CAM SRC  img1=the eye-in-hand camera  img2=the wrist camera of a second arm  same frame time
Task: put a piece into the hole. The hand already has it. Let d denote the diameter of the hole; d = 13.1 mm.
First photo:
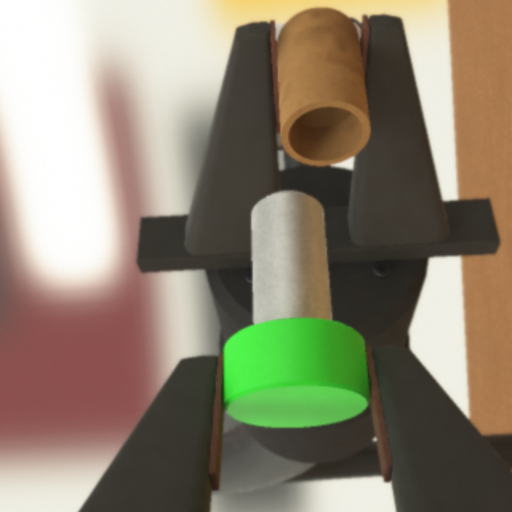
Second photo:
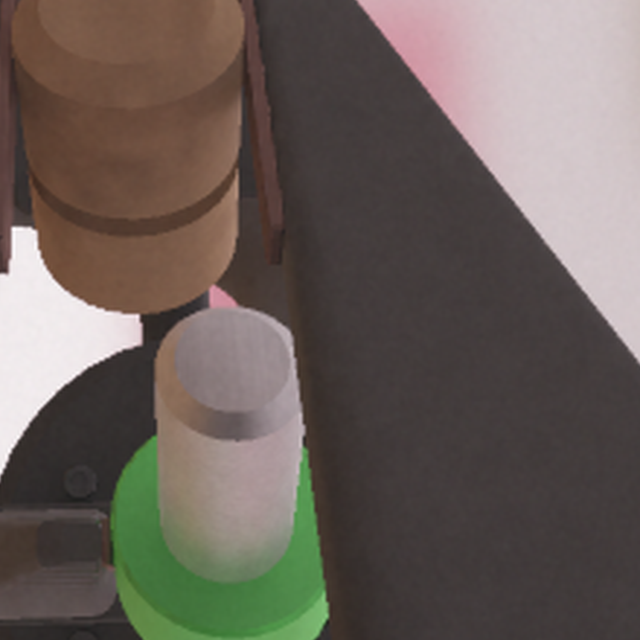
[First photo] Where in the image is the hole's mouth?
(325, 135)
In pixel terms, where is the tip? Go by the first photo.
(287, 207)
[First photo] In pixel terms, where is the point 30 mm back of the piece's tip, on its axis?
(295, 366)
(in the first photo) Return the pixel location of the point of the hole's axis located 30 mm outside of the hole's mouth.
(338, 285)
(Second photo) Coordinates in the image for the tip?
(232, 360)
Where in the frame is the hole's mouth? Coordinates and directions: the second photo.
(136, 229)
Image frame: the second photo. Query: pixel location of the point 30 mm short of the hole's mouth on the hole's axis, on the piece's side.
(144, 430)
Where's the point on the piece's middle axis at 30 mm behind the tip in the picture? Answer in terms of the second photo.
(225, 533)
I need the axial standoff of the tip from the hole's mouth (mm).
11.4 mm
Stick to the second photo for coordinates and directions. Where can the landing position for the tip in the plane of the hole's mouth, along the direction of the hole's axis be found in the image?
(235, 275)
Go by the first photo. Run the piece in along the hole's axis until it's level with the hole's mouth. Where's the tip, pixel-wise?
(284, 156)
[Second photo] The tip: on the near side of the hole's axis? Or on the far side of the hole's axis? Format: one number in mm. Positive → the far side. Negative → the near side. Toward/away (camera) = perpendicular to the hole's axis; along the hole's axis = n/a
-4.2
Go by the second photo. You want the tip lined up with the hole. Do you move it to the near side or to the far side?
Far side
